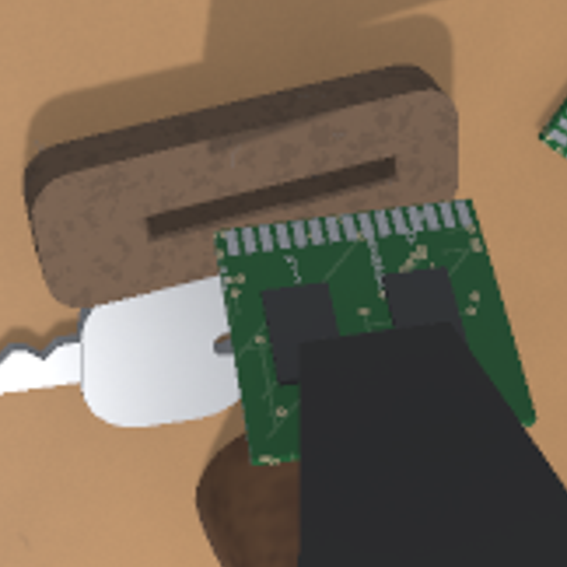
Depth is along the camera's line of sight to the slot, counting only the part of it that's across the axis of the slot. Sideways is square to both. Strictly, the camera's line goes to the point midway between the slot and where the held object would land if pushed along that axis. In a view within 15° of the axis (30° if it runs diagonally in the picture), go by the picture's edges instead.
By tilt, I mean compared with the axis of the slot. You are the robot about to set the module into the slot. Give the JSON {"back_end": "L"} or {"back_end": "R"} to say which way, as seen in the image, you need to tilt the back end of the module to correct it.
{"back_end": "R"}
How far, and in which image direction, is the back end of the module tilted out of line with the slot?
16° to the left
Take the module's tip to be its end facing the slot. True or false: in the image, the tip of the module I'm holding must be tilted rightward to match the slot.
False
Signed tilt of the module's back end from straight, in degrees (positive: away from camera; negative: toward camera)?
+14°
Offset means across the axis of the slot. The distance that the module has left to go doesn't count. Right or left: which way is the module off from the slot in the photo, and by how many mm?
Right, 5.6 mm
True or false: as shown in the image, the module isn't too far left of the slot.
True
